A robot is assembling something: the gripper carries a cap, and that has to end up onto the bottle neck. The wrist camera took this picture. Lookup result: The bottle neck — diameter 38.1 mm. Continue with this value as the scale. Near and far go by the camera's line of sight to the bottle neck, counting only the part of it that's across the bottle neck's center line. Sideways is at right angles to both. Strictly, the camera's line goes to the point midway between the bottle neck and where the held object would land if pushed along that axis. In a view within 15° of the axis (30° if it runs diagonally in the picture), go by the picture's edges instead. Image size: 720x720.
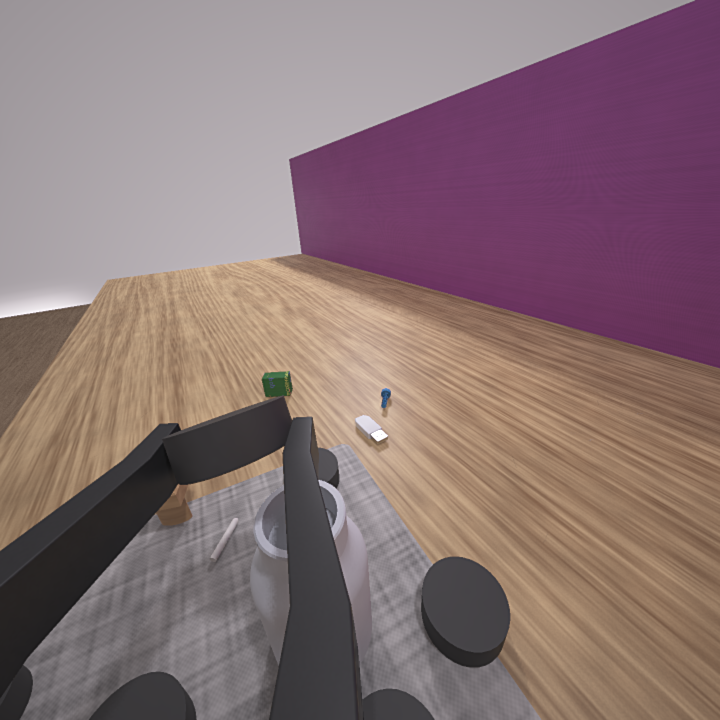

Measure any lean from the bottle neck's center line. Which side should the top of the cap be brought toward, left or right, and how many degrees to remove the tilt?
Right, 4°
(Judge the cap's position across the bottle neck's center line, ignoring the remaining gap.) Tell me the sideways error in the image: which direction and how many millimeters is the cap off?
Left, 16.0 mm
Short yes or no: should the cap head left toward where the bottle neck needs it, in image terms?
No
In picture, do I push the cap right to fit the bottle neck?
Yes
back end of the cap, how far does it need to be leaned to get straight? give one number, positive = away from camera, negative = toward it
-30°
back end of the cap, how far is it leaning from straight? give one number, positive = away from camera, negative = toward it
+30°
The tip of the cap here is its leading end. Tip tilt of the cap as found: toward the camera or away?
As found, the tip is tilted 30° toward the camera.
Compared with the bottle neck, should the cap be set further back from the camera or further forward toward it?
Further forward
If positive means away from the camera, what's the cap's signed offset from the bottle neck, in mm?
+9.7 mm
